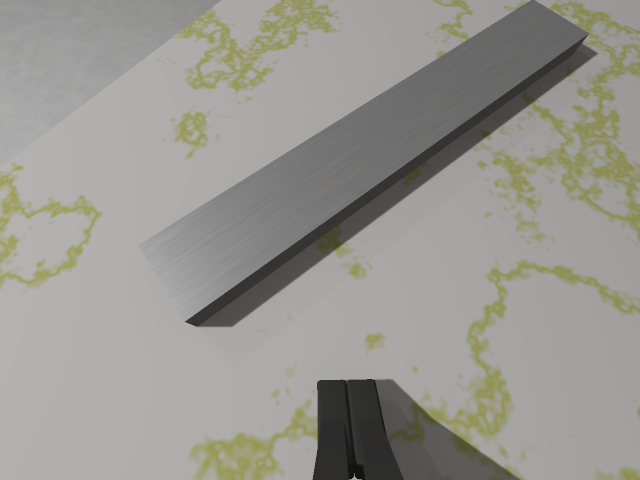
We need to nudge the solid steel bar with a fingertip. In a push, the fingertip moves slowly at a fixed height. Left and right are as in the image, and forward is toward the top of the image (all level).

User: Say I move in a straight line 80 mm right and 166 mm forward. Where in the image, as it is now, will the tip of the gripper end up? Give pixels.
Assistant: [474, 72]

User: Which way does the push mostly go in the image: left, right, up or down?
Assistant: up

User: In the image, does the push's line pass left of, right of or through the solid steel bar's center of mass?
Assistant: Right of it

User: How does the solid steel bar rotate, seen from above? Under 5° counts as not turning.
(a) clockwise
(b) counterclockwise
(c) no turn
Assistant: b
